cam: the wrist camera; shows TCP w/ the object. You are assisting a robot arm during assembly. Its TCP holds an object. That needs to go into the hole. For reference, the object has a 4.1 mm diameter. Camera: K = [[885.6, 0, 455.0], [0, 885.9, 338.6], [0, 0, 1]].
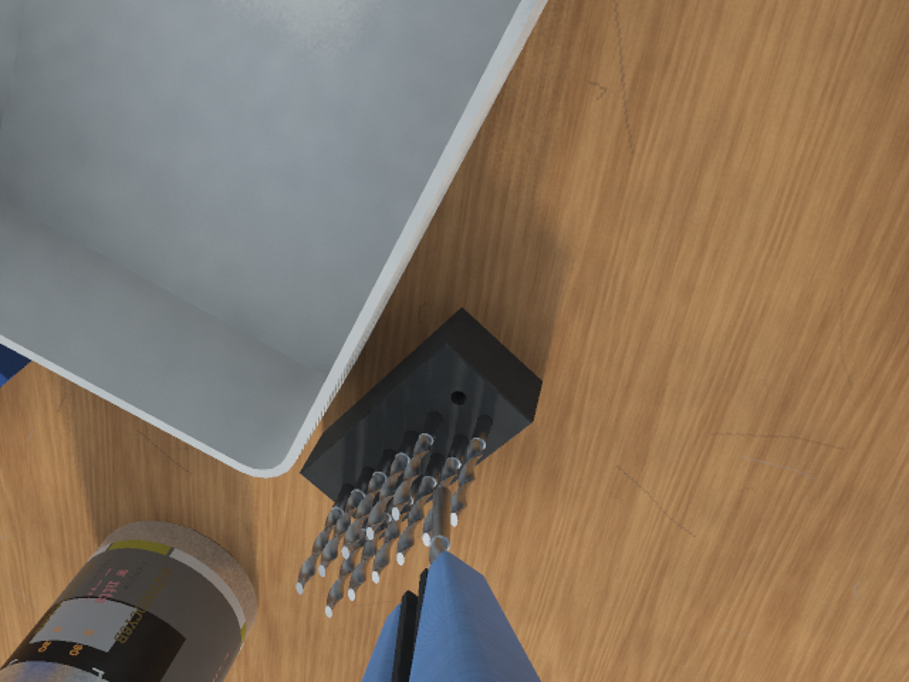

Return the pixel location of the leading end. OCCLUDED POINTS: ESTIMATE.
(442, 494)
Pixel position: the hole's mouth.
(458, 398)
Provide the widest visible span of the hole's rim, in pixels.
16
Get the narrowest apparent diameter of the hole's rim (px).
13
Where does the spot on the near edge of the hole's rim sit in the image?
(460, 391)
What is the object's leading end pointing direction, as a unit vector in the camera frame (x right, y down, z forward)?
[0.01, -0.25, 0.97]
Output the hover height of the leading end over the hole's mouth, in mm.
40.7
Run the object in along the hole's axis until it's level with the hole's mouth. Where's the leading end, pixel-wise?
(476, 396)
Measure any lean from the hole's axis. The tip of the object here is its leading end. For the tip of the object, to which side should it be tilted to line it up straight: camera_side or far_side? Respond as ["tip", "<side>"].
["tip", "camera_side"]
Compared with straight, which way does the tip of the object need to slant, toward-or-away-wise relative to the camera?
Toward the camera
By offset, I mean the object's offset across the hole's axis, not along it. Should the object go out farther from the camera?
Yes
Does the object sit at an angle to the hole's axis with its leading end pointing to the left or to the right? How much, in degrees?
6 degrees left
